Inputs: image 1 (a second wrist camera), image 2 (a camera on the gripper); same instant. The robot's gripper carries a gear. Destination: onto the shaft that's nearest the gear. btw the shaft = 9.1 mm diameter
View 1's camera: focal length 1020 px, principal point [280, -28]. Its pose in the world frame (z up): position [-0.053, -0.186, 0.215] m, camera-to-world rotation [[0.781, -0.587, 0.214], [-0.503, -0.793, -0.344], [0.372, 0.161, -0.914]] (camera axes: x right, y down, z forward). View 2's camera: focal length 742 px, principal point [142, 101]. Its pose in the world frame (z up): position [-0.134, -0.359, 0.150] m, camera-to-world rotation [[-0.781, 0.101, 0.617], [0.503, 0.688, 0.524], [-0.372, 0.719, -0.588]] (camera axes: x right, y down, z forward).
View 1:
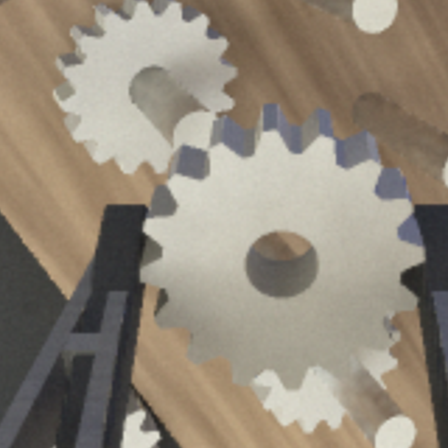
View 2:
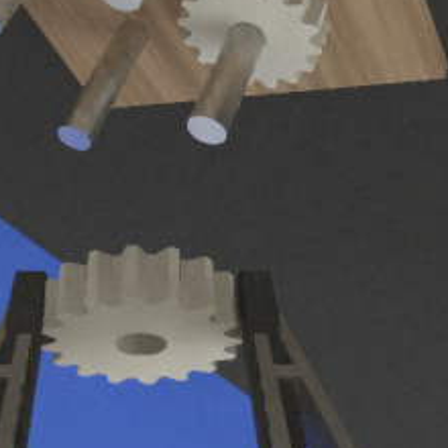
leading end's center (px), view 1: [281, 229]
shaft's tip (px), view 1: [198, 136]
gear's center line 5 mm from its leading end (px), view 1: [281, 247]
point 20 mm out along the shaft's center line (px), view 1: [236, 176]
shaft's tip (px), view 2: [206, 130]
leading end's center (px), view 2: [141, 295]
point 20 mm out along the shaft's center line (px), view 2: [175, 202]
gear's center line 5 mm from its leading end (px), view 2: [141, 320]
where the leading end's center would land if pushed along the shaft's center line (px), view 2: [211, 132]
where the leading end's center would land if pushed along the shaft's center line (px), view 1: [192, 135]

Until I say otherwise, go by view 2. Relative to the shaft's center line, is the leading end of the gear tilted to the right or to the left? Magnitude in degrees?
20.9° left

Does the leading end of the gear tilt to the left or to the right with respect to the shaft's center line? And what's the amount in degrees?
20.9° left

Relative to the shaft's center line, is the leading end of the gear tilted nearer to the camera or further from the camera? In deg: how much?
7.0° further

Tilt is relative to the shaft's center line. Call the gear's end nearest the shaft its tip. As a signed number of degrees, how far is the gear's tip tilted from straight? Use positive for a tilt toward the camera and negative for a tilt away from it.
-7.0°

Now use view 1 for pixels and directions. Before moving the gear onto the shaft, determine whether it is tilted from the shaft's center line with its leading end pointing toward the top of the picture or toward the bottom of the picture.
up
